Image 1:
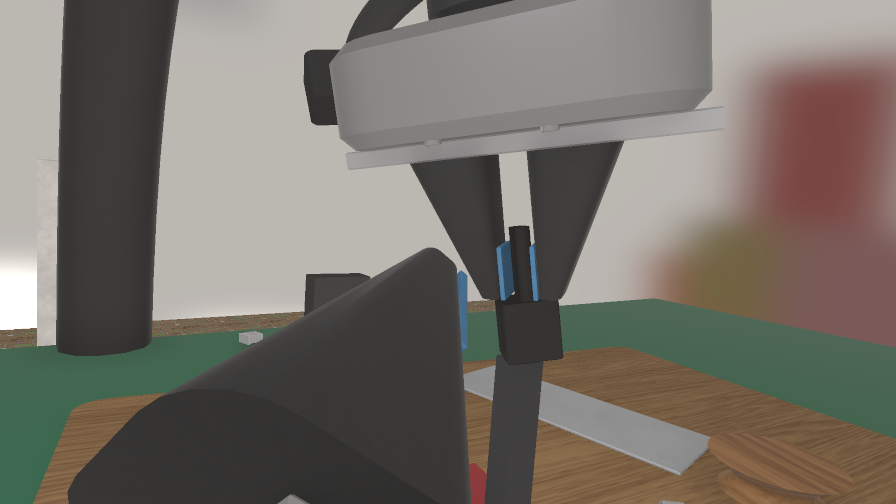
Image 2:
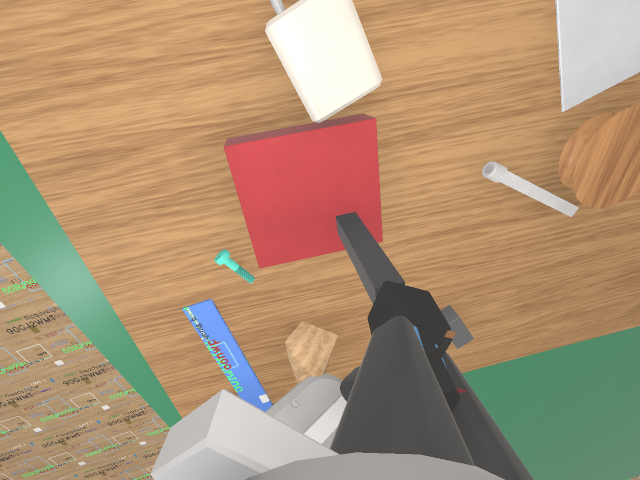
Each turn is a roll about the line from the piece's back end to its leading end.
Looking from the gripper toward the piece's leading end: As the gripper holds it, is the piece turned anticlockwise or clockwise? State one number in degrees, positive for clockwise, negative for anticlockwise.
-27

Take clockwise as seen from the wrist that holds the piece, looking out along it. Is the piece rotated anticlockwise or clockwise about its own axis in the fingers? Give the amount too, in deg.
27° anticlockwise

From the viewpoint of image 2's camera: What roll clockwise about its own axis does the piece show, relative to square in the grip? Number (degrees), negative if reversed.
-27

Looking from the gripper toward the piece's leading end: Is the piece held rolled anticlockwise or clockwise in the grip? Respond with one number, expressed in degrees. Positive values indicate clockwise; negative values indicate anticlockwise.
-27
